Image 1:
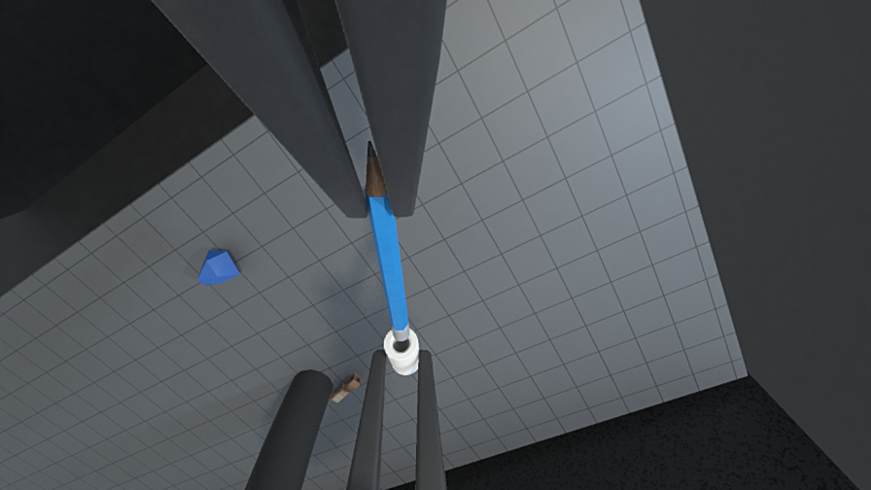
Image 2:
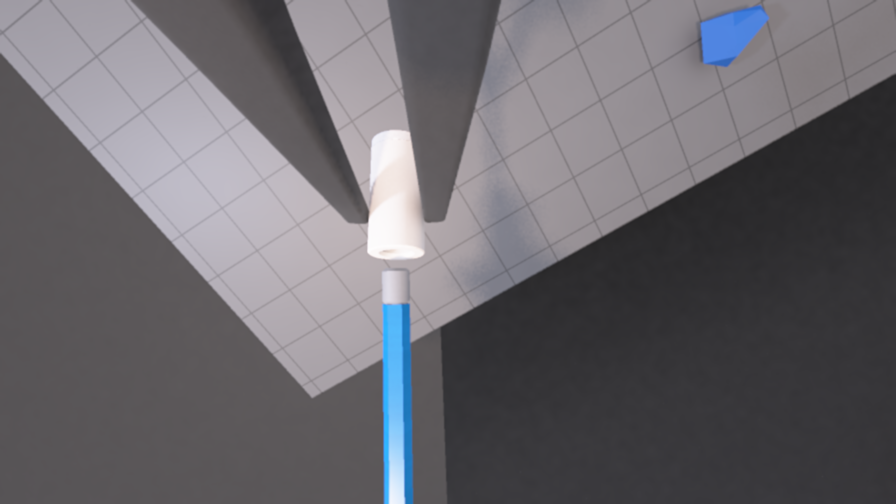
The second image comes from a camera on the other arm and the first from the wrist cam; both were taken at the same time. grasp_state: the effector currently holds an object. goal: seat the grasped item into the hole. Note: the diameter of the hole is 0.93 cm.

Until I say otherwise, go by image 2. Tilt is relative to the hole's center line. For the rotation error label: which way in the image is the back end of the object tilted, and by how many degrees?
Right, 2°
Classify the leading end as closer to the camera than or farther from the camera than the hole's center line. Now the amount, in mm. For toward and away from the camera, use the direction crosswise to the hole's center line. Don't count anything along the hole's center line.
Farther, 3.3 mm
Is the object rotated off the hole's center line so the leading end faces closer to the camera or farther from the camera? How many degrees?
Closer, 10°
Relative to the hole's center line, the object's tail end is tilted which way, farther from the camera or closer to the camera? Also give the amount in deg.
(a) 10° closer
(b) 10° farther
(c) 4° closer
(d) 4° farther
b
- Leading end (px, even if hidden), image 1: (401,334)
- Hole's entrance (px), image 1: (400,342)
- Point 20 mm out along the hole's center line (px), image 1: (397,331)
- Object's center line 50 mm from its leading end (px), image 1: (392,277)
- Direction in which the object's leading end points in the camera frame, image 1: [0.01, 0.66, 0.75]
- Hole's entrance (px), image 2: (396,253)
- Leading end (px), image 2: (395,268)
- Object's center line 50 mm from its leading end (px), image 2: (397,426)
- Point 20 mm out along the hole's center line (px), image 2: (395,317)
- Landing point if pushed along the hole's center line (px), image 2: (396,255)
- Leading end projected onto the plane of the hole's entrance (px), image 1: (402,336)
